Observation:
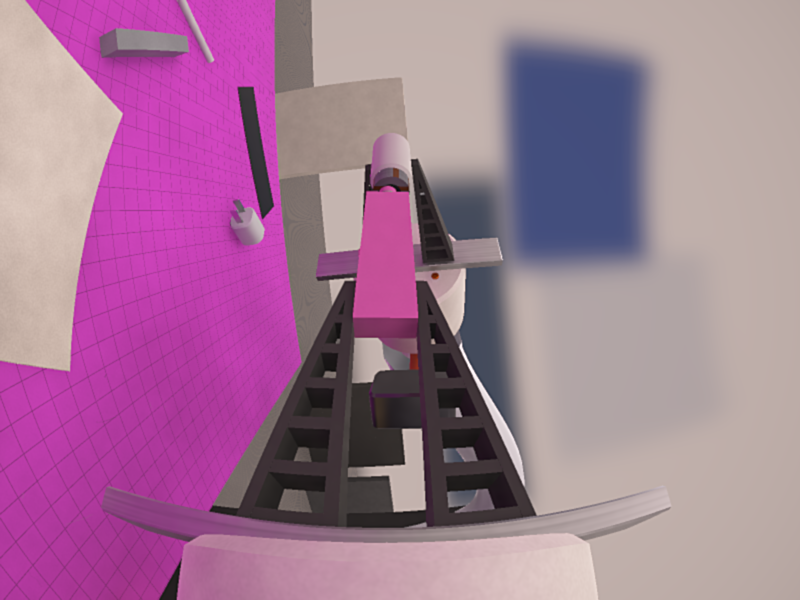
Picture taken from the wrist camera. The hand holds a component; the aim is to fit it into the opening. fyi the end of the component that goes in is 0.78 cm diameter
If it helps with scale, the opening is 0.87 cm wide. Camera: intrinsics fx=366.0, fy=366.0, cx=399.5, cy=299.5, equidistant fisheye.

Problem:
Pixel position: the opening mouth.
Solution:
[391, 191]
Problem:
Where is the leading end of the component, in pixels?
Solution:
[387, 193]
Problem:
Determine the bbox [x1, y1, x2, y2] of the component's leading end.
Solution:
[379, 185, 396, 200]
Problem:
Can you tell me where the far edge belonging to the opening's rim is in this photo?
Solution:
[391, 199]
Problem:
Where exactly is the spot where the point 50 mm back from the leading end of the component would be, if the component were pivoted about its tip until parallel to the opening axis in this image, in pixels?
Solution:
[387, 278]
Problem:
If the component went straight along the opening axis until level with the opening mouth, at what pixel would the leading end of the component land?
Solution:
[387, 189]
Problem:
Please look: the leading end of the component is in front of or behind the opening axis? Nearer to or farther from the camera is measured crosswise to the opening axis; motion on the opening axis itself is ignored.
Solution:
in front
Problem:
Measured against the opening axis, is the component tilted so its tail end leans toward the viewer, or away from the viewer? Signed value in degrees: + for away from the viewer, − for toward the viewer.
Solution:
-8
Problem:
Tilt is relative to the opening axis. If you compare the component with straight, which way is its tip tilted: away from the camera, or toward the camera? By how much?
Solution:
Away from the camera, 8 degrees
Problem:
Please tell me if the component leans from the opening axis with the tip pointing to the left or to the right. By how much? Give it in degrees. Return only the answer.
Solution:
0 deg
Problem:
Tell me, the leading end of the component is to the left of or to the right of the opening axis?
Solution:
left
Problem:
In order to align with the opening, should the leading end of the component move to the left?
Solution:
no
